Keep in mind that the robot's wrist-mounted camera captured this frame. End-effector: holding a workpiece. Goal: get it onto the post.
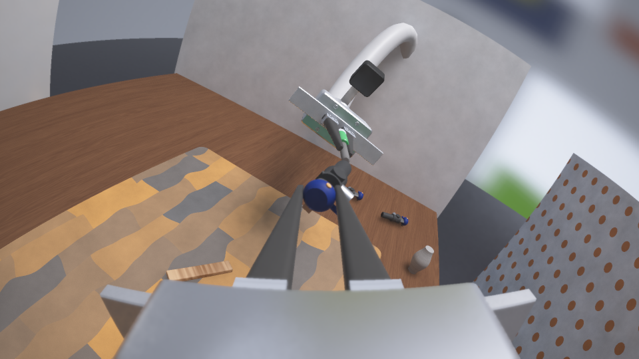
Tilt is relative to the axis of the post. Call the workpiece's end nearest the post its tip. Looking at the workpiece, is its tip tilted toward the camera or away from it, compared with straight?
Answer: away
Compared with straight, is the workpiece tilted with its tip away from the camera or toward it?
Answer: It's tilted with its tip away from the camera.
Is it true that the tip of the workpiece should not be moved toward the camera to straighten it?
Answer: No
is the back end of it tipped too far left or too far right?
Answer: left
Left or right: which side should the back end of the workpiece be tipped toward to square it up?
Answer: Right
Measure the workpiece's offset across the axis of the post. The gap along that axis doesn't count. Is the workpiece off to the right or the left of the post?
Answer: It's off to the left.
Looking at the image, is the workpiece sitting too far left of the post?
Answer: Yes
